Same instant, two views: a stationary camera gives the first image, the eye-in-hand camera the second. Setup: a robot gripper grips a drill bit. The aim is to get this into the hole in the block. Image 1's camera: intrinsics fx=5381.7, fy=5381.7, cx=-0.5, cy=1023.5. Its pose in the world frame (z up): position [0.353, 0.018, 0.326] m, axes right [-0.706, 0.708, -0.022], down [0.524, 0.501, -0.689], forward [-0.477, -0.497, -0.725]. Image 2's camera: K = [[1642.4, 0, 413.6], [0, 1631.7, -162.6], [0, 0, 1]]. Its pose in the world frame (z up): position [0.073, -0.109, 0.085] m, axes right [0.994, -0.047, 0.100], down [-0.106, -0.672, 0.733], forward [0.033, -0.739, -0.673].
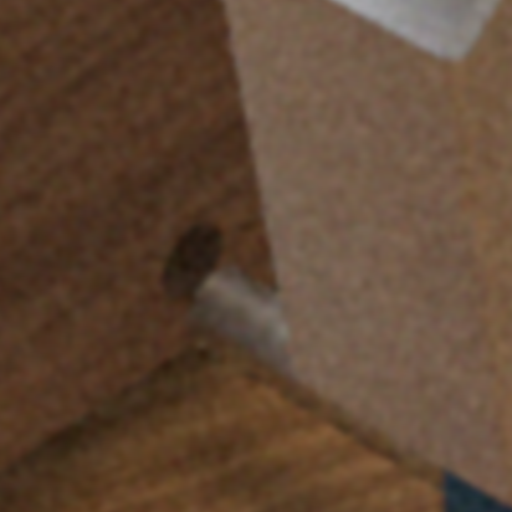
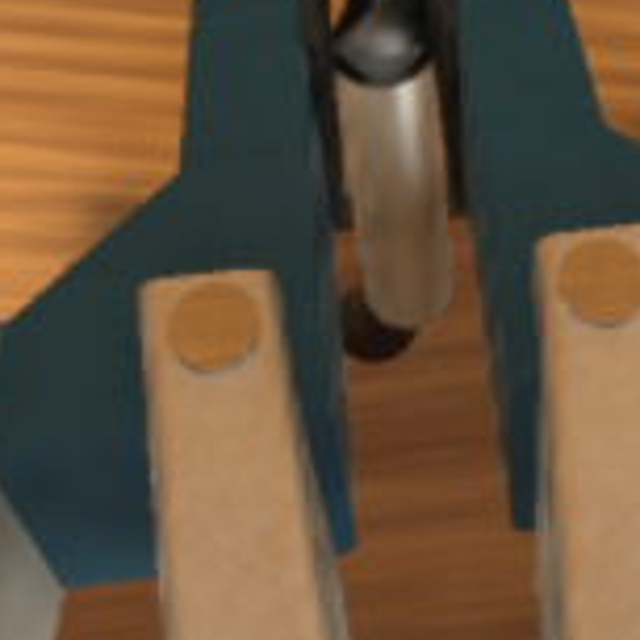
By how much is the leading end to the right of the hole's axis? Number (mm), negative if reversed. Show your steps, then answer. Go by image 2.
Leading end at (408, 291), hole at (375, 321)
Gap along the axis ≈ 5.2 mm
Pushed straight in, it lands at (411, 317)
Its miss has a component of 36.5 px to the right
Scale that way ≈ 10.97 px/mm
Offset = 36.5 / 10.97 = 3.3 mm
=> 3.3
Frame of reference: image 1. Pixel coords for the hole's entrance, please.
(192, 261)
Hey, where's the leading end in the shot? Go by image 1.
(209, 302)
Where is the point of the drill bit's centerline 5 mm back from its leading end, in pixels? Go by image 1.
(249, 326)
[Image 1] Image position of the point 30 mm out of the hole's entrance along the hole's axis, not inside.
(438, 407)
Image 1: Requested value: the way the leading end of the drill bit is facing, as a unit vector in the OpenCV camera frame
[-0.71, -0.50, 0.50]
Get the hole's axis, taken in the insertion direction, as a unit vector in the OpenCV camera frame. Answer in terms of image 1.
[-0.71, -0.50, 0.50]
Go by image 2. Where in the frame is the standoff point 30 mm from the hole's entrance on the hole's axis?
(350, 147)
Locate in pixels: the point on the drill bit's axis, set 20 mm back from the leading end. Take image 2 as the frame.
(396, 174)
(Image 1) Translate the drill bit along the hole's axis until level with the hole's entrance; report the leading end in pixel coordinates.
(167, 277)
